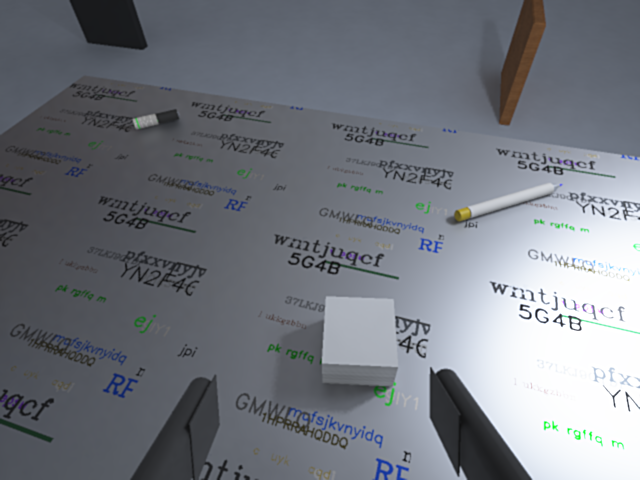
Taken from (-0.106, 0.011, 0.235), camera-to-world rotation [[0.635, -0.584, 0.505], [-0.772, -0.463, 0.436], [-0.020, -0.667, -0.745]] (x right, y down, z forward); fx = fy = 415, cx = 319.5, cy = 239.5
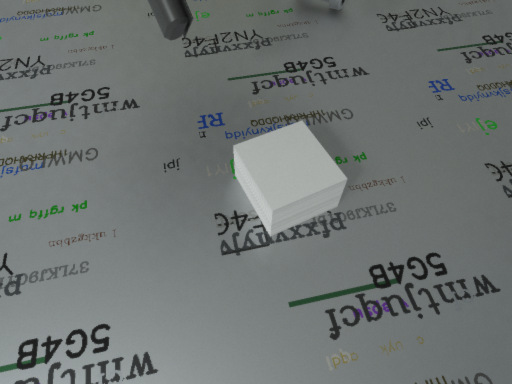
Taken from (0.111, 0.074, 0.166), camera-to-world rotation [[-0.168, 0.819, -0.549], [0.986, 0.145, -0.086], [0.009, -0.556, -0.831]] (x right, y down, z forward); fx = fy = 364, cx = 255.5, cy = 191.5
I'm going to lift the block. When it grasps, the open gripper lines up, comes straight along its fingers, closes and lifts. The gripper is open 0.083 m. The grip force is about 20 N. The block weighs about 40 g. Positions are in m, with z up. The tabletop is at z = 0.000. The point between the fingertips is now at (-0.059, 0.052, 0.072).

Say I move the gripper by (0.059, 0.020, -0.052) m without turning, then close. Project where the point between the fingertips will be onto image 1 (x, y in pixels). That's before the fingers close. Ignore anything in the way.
(362, 329)

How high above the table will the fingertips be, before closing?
0.020 m

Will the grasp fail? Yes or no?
No
